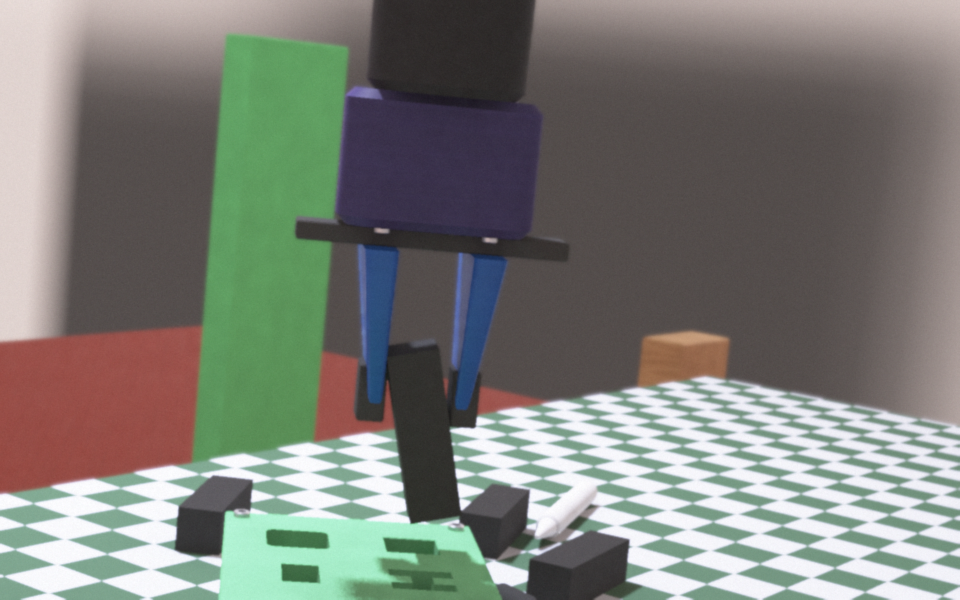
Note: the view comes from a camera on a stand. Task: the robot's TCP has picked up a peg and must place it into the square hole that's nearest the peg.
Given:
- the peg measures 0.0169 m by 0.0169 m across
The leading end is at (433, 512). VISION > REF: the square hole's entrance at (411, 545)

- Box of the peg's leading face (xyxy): [405, 500, 462, 524]
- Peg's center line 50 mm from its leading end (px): (413, 364)
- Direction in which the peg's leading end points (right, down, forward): [0.13, 0.97, 0.20]

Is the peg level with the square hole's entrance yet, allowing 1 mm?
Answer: No
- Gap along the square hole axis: 13.2 mm
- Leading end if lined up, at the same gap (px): (415, 507)
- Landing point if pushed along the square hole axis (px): (429, 551)
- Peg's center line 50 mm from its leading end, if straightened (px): (448, 362)

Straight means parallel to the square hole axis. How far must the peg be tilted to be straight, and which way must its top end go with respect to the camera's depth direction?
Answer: 4 degrees, top end away from the camera

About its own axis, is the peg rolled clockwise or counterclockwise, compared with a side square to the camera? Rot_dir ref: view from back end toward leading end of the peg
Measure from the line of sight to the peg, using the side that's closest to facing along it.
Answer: Counterclockwise

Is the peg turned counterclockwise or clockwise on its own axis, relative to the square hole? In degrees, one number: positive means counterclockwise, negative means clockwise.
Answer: 0

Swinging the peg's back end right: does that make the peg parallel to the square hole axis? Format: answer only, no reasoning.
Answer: Yes

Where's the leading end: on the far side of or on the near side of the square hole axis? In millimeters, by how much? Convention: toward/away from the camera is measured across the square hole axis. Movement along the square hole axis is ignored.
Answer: Near side, 4.6 mm

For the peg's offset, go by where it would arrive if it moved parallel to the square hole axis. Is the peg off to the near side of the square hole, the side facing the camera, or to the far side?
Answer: near
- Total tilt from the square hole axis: 14 deg
